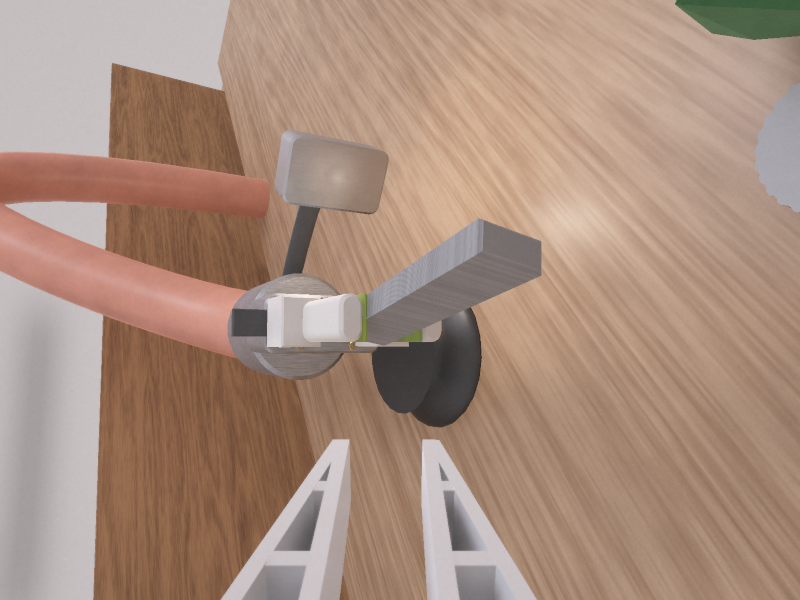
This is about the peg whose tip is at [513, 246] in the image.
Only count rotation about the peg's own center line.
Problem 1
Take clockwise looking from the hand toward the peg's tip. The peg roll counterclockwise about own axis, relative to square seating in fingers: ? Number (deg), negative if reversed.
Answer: 12
